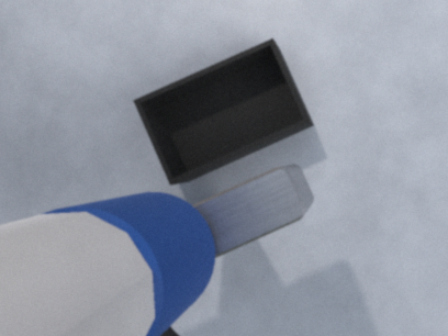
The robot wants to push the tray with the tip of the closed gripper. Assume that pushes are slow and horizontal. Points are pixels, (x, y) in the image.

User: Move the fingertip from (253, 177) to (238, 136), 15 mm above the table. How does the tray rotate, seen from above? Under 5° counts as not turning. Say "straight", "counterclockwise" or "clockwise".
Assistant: straight

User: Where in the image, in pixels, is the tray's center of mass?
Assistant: (230, 114)

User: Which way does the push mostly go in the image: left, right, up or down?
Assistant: up
